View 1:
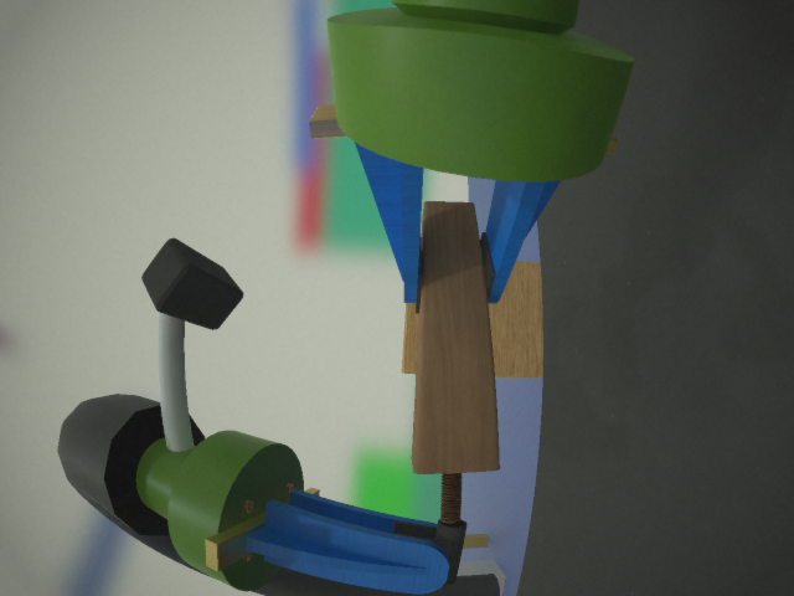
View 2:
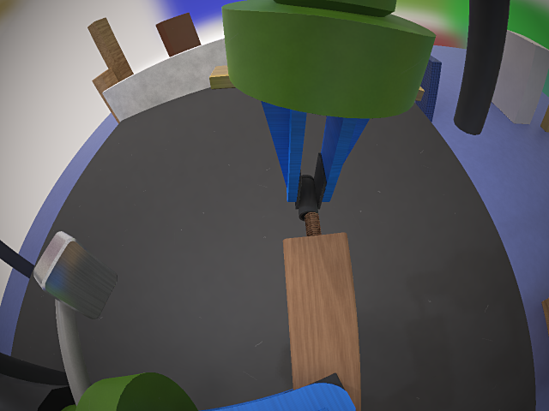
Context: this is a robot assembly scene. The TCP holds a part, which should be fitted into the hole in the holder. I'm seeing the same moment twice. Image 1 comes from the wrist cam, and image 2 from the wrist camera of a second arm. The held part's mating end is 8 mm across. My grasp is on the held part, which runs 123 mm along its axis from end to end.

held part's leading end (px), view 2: (311, 216)
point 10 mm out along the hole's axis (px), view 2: (310, 232)
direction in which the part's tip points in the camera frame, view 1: [-0.01, 0.96, -0.28]
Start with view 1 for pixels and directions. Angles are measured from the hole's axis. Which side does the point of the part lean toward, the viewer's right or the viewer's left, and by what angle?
The viewer's right, 6°
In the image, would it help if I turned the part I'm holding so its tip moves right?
No
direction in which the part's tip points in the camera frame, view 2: [0.00, -0.74, 0.67]
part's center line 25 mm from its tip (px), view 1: (452, 458)
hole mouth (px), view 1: (452, 522)
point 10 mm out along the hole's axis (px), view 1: (456, 498)
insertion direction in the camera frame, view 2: [0.00, -0.82, 0.58]
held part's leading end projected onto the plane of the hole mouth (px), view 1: (450, 521)
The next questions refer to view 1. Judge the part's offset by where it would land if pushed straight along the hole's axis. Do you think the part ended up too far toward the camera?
No
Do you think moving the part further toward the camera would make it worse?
No
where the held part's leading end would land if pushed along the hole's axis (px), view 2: (311, 215)
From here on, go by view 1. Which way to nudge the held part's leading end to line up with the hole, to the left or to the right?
right
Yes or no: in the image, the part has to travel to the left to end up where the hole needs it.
No
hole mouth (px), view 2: (308, 216)
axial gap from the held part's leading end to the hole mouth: 1 mm
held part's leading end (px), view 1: (450, 519)
